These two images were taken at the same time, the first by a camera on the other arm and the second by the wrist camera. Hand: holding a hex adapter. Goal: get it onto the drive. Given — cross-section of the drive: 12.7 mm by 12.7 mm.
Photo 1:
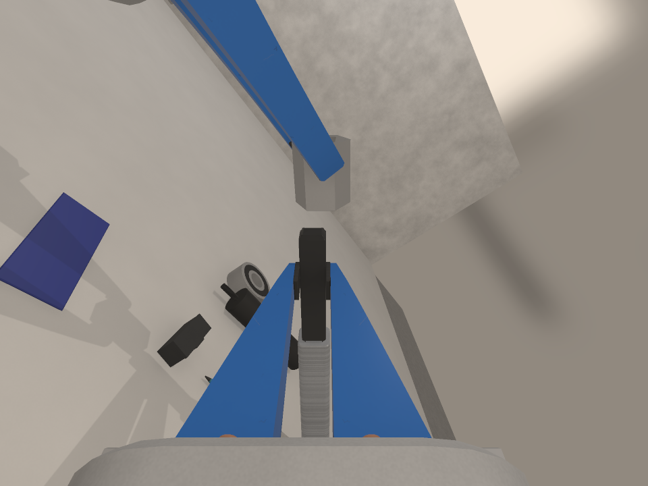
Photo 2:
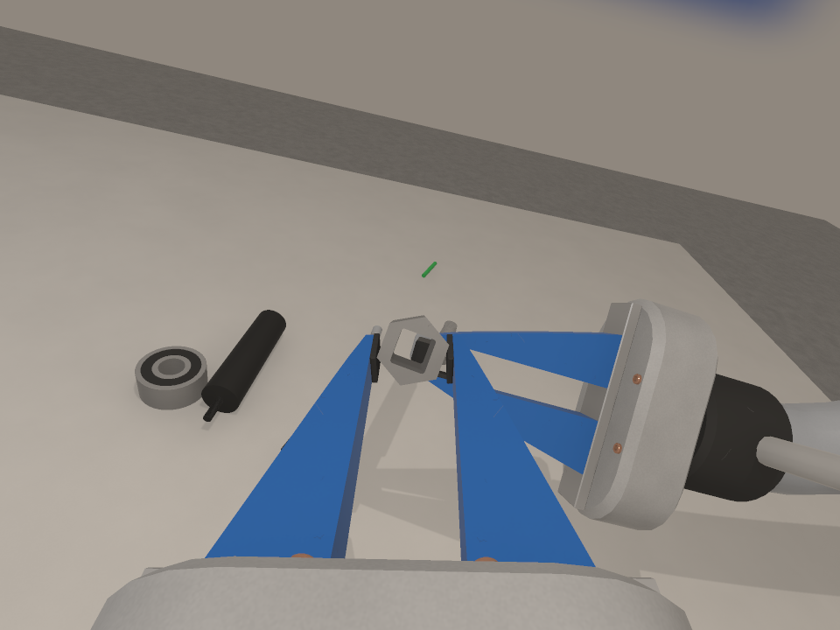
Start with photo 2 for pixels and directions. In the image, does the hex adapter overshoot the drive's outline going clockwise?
Yes.
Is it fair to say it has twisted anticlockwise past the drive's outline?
No
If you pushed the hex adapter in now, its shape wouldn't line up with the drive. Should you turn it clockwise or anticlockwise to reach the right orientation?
Turn it anticlockwise.
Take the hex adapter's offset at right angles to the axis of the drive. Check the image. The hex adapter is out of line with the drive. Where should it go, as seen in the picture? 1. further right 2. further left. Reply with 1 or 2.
1
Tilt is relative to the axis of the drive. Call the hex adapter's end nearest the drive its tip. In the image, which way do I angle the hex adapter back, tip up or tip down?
Tip down
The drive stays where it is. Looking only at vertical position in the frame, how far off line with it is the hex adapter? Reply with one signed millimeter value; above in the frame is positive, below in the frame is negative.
+6.6 mm
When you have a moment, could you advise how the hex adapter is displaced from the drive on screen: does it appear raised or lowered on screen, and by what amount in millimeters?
Raised, 6.6 mm
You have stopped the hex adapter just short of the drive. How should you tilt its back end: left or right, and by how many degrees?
Left, 2°
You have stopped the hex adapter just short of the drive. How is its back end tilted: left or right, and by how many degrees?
Right, 2°
